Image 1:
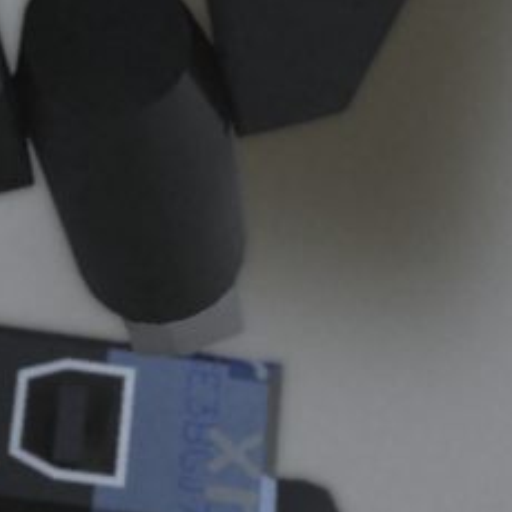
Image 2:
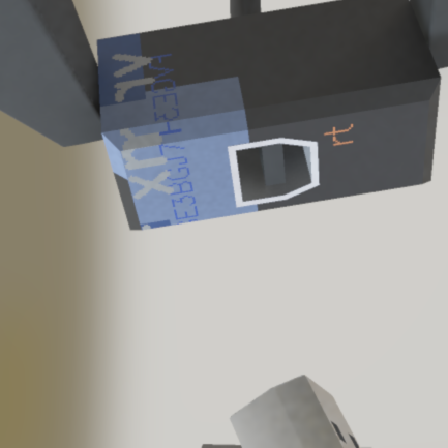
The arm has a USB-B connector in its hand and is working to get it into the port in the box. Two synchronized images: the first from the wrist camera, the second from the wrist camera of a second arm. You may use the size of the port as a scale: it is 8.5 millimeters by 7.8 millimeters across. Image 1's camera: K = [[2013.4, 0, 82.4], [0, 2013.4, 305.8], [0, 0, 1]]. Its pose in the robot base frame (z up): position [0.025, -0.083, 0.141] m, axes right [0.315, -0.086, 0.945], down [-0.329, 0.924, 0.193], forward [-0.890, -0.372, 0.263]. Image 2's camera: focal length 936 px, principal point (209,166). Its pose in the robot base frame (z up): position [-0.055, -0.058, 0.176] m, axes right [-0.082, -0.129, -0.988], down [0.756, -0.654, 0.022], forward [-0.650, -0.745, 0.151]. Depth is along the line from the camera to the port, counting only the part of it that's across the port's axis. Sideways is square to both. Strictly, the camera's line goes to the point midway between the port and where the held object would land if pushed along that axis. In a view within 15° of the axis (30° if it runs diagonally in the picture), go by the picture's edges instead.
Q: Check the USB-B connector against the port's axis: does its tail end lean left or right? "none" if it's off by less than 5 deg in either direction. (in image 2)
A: right
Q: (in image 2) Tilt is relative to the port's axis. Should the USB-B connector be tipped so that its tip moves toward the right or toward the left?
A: Its tip should move toward the right.
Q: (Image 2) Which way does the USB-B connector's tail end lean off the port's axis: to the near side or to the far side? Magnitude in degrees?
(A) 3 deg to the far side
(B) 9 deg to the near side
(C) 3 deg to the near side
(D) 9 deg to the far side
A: C
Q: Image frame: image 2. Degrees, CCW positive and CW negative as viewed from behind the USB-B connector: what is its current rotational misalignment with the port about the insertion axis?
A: 25°
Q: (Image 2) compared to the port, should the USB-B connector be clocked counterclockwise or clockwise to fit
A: clockwise
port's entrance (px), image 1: (72,419)
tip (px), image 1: (172,300)
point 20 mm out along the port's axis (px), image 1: (105,331)
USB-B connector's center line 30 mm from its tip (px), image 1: (124,110)
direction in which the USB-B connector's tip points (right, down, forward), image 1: [0.13, 0.33, 0.93]
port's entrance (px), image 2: (275,170)
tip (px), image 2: (284,406)
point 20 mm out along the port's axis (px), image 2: (310,331)
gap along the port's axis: 26.9 mm
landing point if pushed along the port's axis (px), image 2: (241,176)
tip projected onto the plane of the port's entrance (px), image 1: (117,424)
